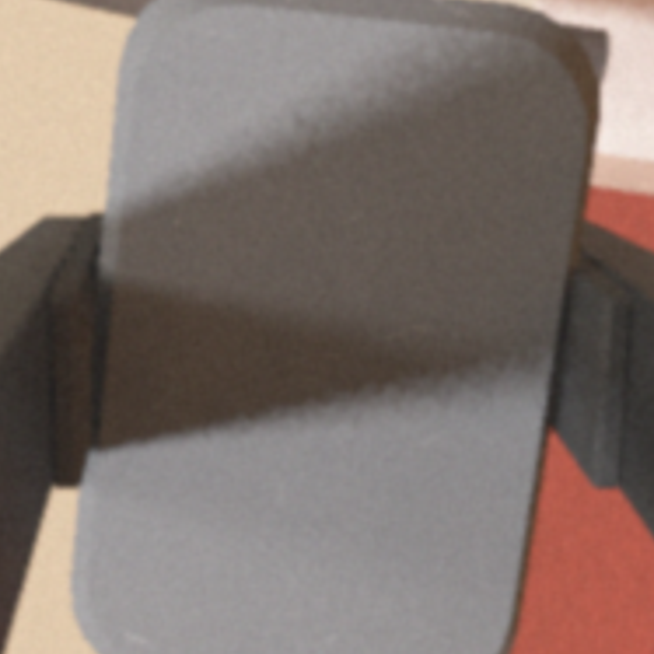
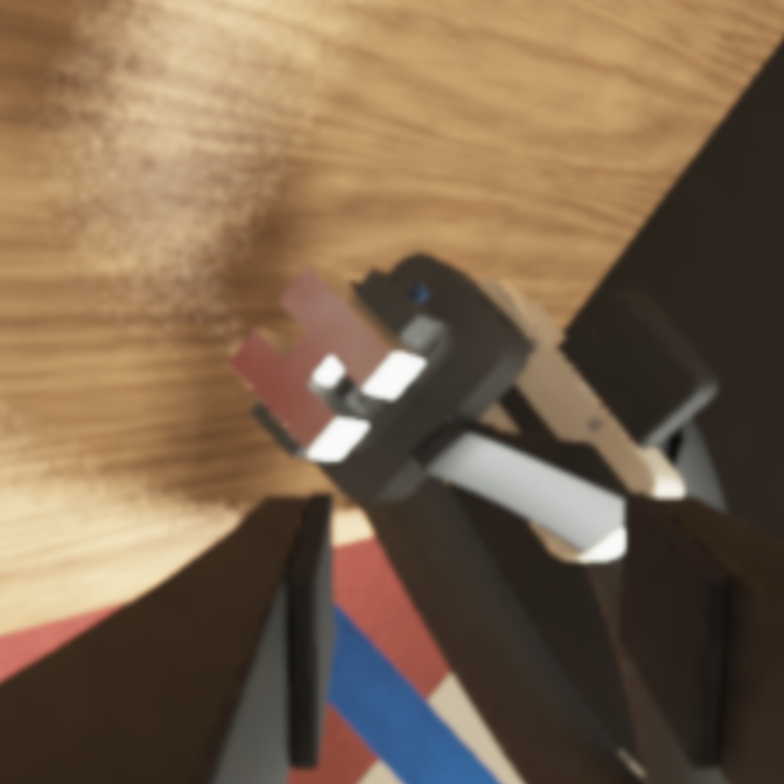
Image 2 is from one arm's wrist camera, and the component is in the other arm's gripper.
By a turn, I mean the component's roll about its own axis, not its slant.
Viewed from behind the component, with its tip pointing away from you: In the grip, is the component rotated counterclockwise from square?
no
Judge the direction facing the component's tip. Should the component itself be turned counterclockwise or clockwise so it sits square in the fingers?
clockwise
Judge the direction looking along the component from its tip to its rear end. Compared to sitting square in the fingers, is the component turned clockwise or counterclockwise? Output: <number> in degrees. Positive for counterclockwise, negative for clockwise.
+6
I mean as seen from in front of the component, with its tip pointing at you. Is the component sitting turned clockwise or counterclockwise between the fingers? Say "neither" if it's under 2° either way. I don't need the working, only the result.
counterclockwise
